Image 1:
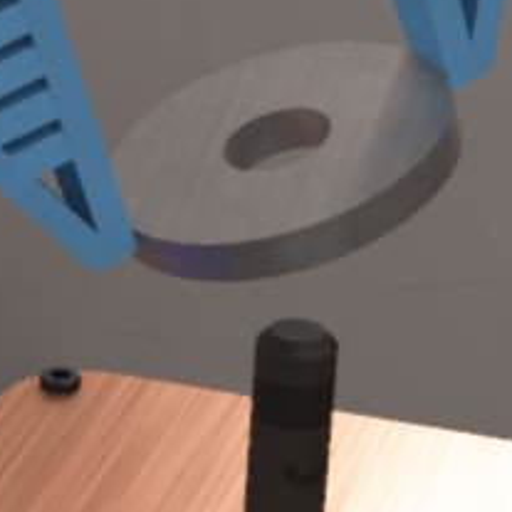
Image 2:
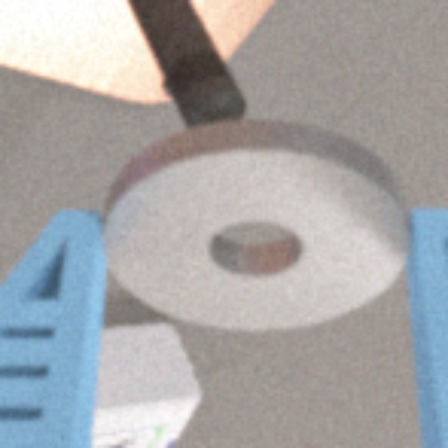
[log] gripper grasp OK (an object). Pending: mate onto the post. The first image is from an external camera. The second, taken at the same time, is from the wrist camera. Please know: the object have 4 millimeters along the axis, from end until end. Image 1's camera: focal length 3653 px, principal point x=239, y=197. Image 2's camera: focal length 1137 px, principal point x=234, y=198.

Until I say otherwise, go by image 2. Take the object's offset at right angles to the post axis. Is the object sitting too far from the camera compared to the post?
No
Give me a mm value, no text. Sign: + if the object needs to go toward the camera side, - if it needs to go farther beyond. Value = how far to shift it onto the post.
-1.2
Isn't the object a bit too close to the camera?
Yes
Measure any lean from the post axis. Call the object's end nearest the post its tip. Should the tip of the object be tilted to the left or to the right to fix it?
The tip should be tilted to the left.
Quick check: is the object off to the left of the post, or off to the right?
It's off to the left.
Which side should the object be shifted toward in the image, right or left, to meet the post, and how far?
Right, 1.3 mm
